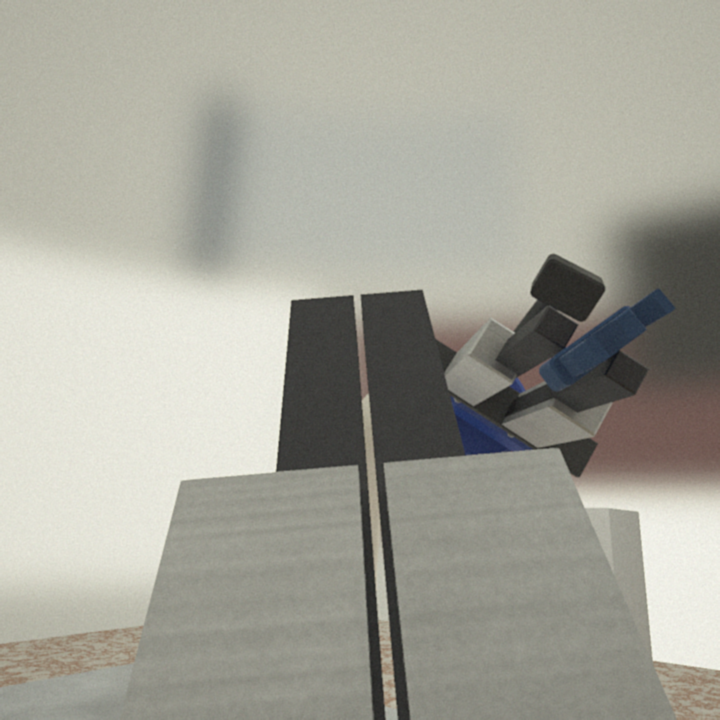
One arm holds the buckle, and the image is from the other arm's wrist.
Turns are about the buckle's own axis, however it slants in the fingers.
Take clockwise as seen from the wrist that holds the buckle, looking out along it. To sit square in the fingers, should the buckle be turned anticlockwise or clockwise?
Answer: clockwise

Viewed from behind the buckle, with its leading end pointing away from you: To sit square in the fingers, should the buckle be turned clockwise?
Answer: yes

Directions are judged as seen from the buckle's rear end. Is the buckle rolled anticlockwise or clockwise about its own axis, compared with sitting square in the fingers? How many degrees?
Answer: 22° anticlockwise

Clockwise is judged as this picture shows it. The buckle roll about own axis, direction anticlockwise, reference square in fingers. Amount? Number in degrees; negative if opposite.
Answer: -22
